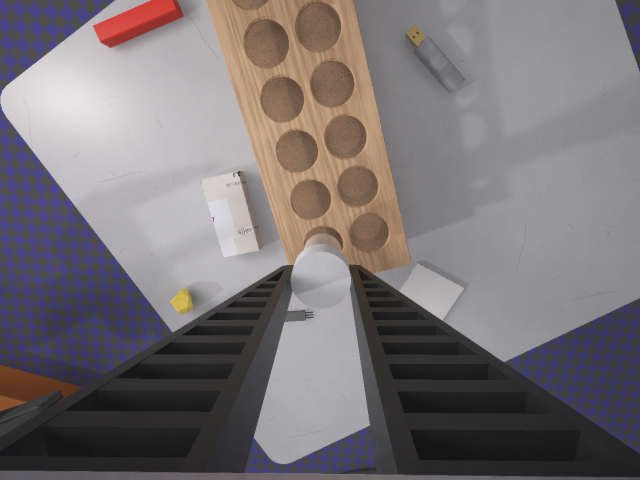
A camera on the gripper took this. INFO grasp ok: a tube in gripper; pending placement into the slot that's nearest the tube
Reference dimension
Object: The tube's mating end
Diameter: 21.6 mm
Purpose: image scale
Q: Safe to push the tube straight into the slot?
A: Yes. It's lined up and straight, so push it straight in.
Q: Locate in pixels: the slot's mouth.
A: [324, 245]
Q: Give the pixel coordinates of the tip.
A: [322, 251]
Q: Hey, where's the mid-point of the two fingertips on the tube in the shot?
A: [321, 274]
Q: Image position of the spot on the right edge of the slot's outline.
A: [343, 245]
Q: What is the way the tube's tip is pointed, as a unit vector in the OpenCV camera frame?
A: [0.02, -0.23, 0.97]
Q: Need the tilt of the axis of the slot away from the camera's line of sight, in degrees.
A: 14°
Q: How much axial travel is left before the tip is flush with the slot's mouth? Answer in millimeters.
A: Can't tell exactly from nearly end-on: probably 13 to 34 mm. A look from the side would help.
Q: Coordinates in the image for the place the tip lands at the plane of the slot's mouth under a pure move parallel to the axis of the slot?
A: [323, 244]
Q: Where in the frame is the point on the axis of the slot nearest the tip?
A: [323, 252]
